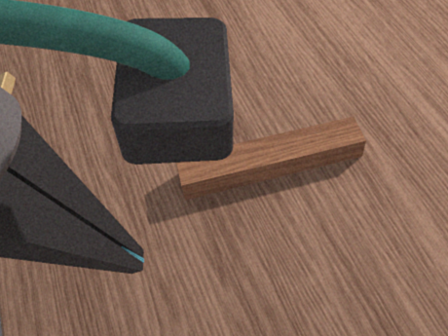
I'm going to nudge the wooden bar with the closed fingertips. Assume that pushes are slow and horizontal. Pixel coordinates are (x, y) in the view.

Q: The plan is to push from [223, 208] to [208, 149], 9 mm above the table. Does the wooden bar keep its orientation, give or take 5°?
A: No.

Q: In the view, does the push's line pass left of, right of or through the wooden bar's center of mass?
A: Left of it

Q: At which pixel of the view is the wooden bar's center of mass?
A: [272, 156]

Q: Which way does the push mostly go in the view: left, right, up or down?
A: up
